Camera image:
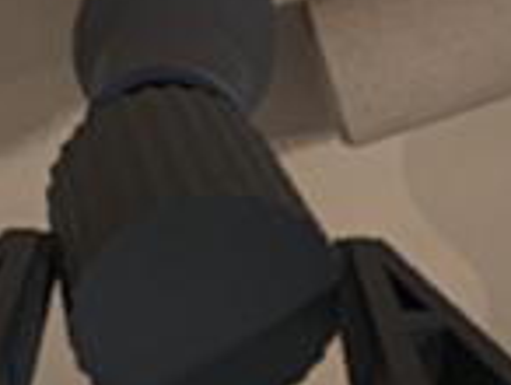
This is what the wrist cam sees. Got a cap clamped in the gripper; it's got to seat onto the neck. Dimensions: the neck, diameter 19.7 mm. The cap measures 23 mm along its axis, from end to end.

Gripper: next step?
Swing the cap's tail end 12 degrees to the left, pivoting on its leading end. Then guide it straight on.
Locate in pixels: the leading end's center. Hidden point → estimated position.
(162, 193)
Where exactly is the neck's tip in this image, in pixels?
(166, 143)
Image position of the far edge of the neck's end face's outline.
(159, 218)
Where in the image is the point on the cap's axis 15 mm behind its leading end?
(190, 267)
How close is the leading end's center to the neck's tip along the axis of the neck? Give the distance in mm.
12.7 mm
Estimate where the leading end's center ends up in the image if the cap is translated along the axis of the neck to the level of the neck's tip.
(166, 143)
